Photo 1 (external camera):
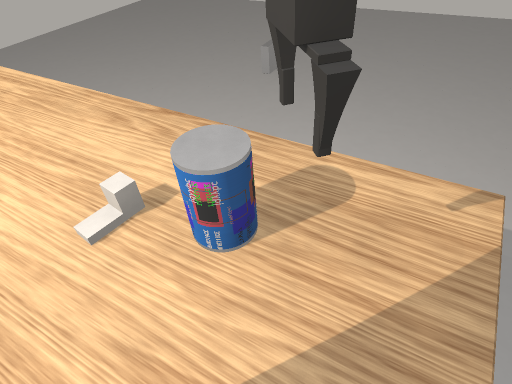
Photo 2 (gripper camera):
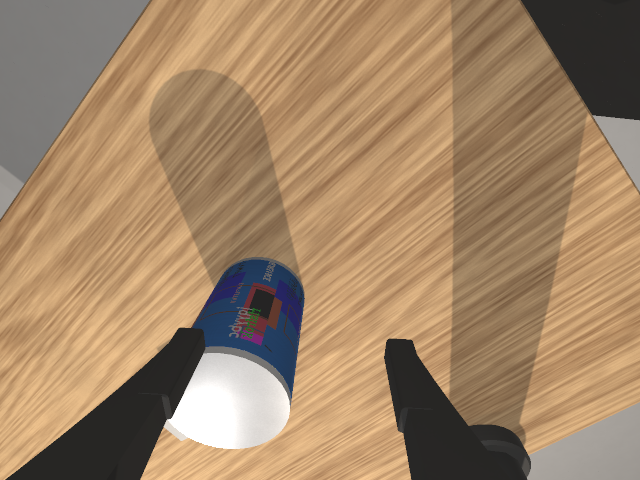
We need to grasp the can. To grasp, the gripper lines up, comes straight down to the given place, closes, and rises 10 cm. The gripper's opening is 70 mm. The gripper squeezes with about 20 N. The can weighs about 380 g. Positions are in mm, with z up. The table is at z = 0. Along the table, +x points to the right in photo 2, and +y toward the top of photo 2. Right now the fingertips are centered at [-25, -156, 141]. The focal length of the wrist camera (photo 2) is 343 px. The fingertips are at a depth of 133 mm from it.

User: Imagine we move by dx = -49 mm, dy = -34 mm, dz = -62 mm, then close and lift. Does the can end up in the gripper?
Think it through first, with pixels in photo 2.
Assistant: Open fingertips: [166, 314] and [283, 320]
Their height above the table: 79 mm
Way in: clear.
The fingers overlap it by 31 mm from their tips.
They meet a corner or a slope.
That's too steep for friction to hold.
Answer: No

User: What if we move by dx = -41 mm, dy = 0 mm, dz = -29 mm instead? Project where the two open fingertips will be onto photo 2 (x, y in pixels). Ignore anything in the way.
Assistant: [140, 294] and [288, 302]

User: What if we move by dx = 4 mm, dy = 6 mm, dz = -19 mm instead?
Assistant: [228, 299] and [390, 307]
